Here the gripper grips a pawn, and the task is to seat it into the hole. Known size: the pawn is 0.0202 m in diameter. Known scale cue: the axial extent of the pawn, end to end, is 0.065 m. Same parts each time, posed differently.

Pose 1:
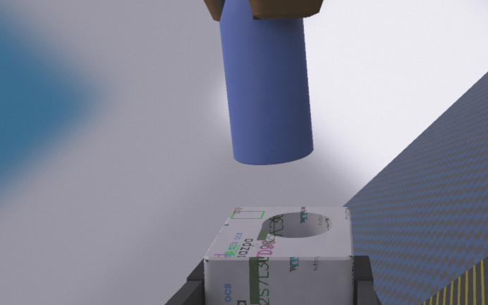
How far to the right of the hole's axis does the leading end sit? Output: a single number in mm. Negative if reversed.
-6.0
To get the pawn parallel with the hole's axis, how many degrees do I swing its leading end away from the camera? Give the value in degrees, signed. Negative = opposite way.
-2
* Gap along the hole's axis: 23.8 mm

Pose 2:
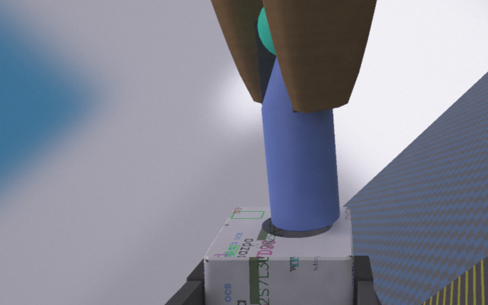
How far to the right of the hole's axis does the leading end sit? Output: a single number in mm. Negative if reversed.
+2.5
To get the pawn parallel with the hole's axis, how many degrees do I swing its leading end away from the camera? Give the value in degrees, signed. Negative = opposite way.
-2
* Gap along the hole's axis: 0.9 mm

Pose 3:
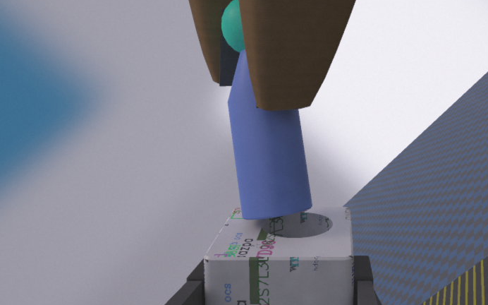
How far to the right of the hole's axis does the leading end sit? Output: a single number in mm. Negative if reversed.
-5.5
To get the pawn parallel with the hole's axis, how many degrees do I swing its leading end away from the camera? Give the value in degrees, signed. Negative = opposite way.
+13
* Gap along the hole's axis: 3.5 mm

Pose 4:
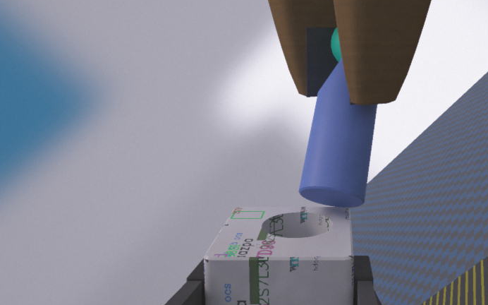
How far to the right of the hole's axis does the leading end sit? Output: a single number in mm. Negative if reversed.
+10.0
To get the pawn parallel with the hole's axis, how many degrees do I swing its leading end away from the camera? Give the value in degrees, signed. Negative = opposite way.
+32
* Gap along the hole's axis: 5.4 mm

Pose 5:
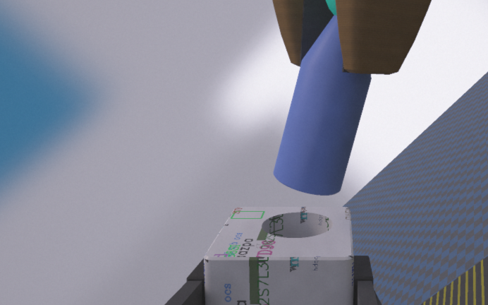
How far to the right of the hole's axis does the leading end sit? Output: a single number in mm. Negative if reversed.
+2.8
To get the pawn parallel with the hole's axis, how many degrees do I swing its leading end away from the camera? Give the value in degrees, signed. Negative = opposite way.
-3
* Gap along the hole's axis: 12.1 mm

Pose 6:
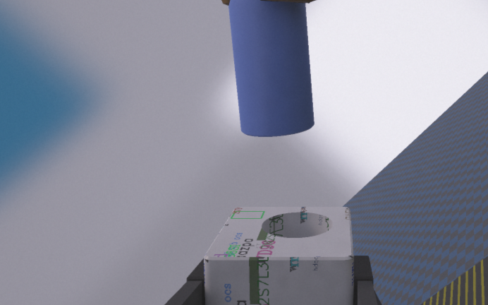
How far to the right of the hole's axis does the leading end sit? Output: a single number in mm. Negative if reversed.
-5.1
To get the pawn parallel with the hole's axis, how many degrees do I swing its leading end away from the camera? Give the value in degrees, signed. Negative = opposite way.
-3
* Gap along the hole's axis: 28.5 mm

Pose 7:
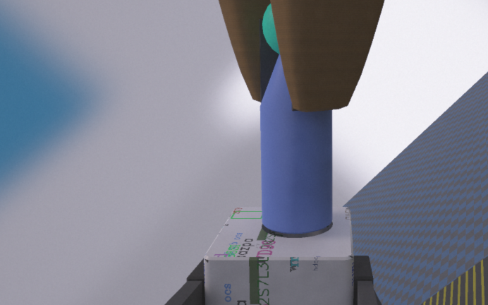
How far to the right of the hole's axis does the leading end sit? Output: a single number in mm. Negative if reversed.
0.0
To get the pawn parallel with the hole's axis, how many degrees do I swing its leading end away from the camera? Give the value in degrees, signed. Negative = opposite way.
0
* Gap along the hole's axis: 0.9 mm

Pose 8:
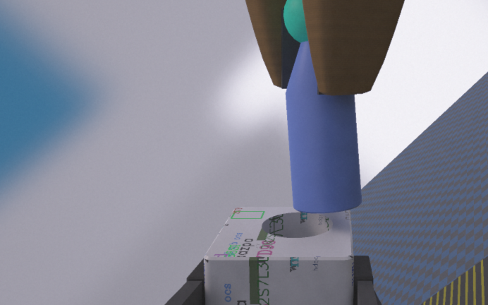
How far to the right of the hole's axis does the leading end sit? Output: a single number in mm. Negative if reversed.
+8.8
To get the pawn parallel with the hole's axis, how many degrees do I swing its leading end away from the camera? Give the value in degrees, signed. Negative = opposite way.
+6
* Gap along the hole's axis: 4.7 mm
